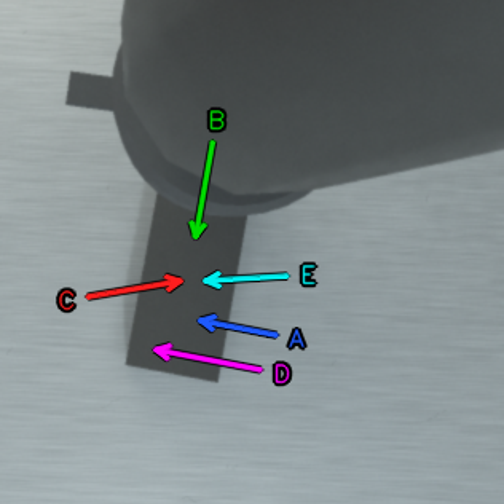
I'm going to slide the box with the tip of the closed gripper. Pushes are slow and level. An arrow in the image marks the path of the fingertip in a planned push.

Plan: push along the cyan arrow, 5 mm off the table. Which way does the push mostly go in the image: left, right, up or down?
left

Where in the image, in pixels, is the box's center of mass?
(186, 282)

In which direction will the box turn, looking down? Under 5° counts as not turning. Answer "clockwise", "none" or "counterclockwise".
none
